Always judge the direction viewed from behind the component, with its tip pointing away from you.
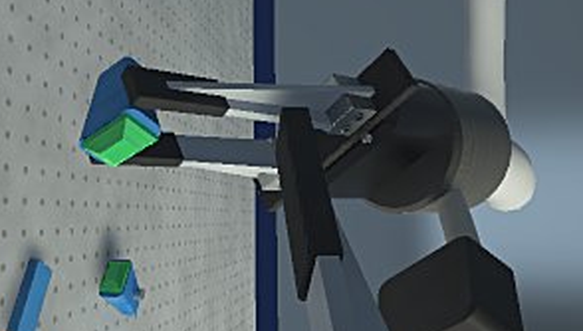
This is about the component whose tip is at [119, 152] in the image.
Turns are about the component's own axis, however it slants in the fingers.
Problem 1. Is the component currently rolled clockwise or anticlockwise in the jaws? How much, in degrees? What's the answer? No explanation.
Anticlockwise, 20°

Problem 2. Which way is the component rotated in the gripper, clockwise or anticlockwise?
Anticlockwise
